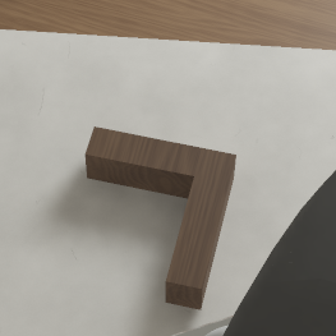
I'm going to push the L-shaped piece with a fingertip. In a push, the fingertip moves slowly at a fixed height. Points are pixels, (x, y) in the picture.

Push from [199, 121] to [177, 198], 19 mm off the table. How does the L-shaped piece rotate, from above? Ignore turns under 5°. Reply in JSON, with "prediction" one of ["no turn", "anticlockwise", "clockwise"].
{"prediction": "no turn"}

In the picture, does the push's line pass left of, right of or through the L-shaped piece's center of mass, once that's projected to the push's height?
Through it
